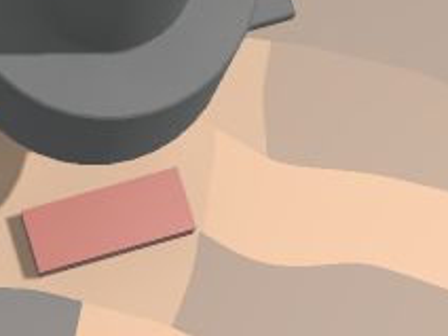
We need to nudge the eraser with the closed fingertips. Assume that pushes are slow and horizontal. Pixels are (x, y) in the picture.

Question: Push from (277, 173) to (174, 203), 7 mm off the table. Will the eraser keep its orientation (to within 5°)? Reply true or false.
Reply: true
